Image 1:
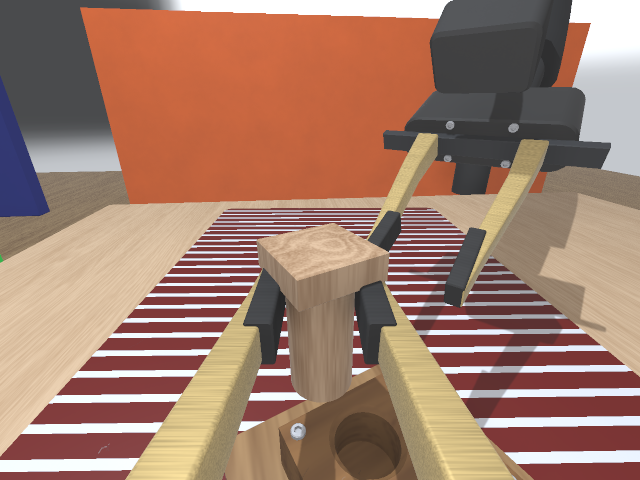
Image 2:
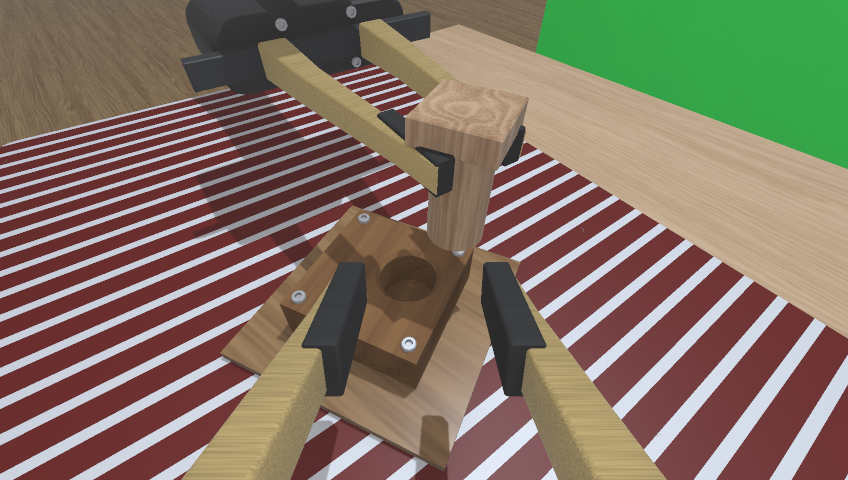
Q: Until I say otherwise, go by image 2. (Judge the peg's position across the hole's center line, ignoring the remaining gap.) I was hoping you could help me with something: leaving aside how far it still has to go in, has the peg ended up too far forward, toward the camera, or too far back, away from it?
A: back
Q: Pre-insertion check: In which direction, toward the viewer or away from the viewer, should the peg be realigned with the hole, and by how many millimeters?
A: Toward the viewer, 4.5 mm
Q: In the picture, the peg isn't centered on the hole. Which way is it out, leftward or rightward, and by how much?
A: Rightward, 17.9 mm
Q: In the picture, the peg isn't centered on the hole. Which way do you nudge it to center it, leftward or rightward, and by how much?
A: Leftward, 17.9 mm
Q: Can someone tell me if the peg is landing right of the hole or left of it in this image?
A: It's landing right of it.
